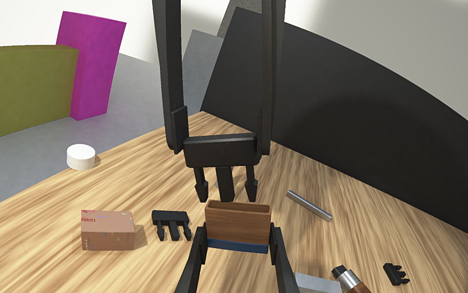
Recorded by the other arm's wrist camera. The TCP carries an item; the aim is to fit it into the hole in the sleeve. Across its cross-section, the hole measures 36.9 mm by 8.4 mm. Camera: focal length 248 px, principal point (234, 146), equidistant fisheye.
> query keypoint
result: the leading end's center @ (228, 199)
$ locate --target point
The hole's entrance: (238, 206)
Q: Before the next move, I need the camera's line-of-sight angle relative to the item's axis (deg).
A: 59°
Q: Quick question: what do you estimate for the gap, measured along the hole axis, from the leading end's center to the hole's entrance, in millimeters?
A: 7.4 mm
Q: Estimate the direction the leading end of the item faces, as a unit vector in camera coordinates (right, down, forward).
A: [0.11, 0.94, 0.34]
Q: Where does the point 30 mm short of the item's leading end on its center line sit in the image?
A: (220, 150)
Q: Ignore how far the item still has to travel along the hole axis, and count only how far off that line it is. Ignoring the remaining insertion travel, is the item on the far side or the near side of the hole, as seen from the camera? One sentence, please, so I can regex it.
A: It is on the near side.
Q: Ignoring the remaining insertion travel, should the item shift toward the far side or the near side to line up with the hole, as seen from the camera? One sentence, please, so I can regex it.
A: It should shift toward the far side.
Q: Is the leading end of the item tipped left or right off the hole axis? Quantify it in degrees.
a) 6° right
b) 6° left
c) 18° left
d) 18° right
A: a
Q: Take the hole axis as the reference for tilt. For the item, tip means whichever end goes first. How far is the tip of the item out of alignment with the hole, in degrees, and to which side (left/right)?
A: 6 degrees, right
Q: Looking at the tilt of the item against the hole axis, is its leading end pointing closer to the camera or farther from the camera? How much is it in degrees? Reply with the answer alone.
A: 0°
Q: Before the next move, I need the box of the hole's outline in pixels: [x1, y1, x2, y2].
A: [206, 200, 269, 213]
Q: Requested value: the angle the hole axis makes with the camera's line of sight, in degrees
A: 57°
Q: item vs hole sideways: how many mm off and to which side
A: 6.0 mm, left
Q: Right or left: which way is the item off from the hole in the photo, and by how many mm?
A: Left, 6.0 mm
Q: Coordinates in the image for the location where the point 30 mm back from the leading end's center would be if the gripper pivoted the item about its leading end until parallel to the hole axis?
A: (226, 149)
